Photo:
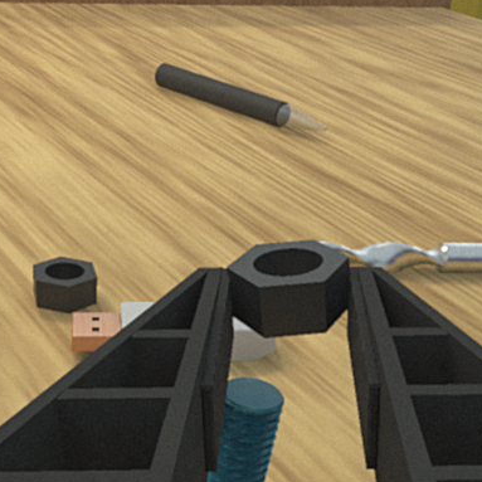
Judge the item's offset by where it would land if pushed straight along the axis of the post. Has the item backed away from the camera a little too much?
Yes
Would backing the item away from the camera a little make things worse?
Yes
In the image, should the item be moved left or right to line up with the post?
Left
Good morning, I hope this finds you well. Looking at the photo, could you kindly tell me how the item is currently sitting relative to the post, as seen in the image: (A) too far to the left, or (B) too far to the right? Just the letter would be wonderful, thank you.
B
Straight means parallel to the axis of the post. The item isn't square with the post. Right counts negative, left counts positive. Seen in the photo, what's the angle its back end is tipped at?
15°
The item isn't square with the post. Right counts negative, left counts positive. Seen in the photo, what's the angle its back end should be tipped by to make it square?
-15°
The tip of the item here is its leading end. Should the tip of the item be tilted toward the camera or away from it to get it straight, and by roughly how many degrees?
Toward the camera, 4°
